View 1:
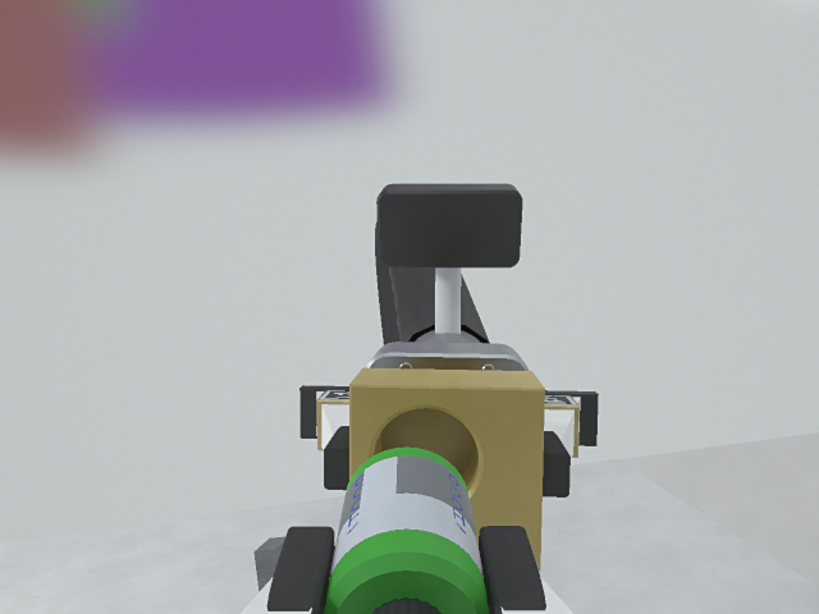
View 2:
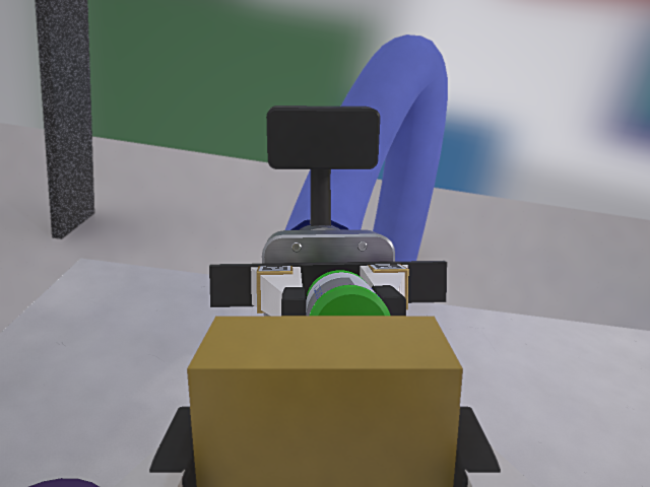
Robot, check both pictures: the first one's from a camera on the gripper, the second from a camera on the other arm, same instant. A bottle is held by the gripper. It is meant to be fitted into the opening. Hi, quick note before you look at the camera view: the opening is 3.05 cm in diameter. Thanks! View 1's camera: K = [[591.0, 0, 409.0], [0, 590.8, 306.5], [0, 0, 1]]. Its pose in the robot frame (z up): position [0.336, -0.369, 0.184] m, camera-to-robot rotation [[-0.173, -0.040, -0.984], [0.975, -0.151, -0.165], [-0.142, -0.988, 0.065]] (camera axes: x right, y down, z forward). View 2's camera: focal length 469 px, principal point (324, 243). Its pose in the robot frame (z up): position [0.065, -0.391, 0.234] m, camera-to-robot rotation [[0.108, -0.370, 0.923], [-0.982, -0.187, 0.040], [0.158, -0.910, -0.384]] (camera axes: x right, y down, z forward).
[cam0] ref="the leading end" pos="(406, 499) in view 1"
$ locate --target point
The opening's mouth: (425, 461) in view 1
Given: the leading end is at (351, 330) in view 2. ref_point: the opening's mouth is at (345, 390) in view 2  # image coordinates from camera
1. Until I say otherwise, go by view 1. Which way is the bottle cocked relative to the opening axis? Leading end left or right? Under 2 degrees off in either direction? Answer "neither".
left

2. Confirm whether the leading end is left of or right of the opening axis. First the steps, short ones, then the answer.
Leading end at (406, 499), opening at (425, 461)
Gap along the axis ≈ 32.1 mm
Pushed straight in, it lands at (414, 454)
Its miss has a component of 11.8 px left
Scale that way ≈ 3.49 px/mm
Offset = 11.8 / 3.49 = 3.4 mm
So: left

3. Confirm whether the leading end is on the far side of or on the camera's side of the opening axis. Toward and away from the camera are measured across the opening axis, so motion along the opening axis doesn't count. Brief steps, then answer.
View 1: leading end at (406, 499), opening at (425, 461)
View 2: leading end at (351, 330), opening at (345, 390)
Let g be the gap along the axis, d the offset away from view 1's camera, and s the offset to the right in view 1
s ≈ -3.4 mm
In view 1 it looks 8.9 mm out along the axis: 0.33 g + 0.94 d + 0.03 s = 8.9
In view 2 it looks 18.8 mm out along the axis: 0.54 g - 0.84 d - 0.05 s = 18.8
Solving: g = 31.9 mm, d = -1.6 mm
So: camera's side

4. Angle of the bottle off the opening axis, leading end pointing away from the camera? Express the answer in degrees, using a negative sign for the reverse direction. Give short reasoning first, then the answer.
If it were straight, the bottle would be seen about 23° from end-on
It's seen about 32° from end-on
Its rear end leans 32 - 23 = 9° away from the camera, so its leading end points towards the camera
So: -9
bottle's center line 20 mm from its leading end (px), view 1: (406, 554)
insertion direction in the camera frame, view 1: [0.07, -0.08, 0.99]
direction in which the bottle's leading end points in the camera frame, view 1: [0.00, -0.24, 0.97]
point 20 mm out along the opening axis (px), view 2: (343, 353)
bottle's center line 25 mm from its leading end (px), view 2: (343, 312)
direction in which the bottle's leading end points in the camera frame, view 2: [0.07, 0.10, -0.99]
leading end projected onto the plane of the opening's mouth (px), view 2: (357, 383)
